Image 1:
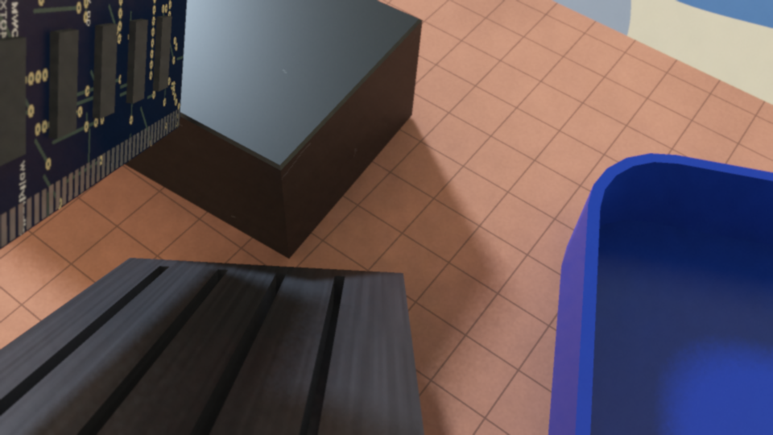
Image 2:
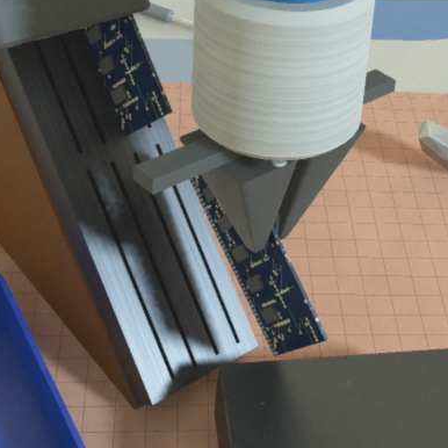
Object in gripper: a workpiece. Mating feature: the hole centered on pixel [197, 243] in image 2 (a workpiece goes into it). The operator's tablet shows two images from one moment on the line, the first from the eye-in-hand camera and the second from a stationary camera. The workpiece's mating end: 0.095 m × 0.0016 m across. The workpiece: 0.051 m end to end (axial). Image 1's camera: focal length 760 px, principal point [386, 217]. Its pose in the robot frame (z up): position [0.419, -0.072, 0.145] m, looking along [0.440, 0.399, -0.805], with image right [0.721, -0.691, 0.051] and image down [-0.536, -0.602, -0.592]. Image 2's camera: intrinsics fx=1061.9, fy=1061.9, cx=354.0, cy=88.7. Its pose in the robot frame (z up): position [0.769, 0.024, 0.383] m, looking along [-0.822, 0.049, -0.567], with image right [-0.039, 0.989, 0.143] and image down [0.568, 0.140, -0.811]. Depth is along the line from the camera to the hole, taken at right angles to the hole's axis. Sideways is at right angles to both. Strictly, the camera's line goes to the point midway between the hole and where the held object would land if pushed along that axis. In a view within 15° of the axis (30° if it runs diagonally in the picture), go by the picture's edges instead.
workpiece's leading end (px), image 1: [85, 187]
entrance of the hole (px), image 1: [66, 351]
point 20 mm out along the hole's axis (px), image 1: [64, 203]
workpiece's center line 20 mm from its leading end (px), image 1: [89, 41]
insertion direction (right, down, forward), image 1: [-0.06, 0.98, 0.17]
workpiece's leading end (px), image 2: [226, 254]
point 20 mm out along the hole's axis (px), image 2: [218, 237]
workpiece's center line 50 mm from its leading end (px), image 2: [271, 228]
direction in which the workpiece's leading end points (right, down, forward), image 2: [-0.45, 0.33, 0.83]
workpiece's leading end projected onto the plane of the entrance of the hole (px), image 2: [204, 259]
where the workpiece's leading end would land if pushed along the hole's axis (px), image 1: [86, 332]
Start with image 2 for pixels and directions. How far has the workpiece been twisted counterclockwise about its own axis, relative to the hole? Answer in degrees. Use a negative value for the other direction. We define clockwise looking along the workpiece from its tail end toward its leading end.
0.3
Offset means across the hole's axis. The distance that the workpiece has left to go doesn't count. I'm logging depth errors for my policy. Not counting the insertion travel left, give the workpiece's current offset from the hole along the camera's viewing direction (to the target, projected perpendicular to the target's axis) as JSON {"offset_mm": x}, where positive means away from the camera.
{"offset_mm": 1}
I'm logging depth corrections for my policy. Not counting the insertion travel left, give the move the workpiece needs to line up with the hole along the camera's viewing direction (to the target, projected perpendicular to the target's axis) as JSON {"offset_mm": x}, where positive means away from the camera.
{"offset_mm": -1}
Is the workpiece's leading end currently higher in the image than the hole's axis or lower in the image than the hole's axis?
lower
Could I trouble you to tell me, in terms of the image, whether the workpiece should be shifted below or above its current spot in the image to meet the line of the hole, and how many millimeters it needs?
Above, 8 mm
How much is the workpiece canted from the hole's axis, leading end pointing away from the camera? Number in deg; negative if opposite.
5.6
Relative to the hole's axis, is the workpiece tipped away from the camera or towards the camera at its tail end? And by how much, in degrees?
towards, 5.6°
